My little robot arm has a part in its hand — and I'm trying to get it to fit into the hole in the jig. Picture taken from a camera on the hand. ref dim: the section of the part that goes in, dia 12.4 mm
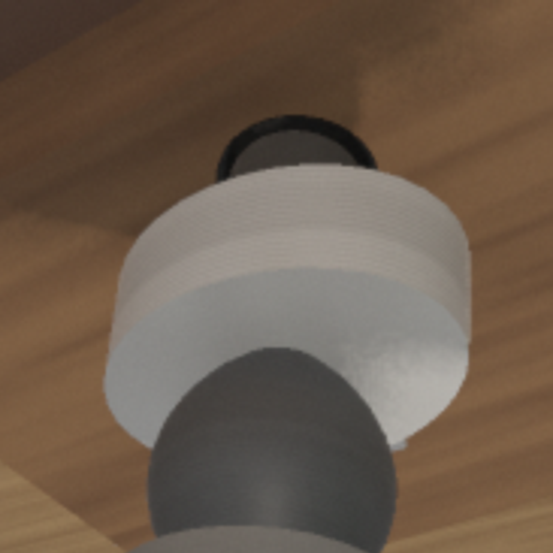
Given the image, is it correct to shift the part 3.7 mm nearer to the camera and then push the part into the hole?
Not yet. That move goes the wrong way. Tilt the part's back end 2° to the right, pivoting on its tip. Move the part 3.7 mm further from the camera. Then guide it straight in.
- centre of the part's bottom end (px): [298, 183]
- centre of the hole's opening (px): [298, 182]
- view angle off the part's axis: 44°
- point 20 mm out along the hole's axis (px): [293, 351]
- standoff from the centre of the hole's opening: 3.9 mm
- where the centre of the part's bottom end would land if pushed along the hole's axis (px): [298, 151]
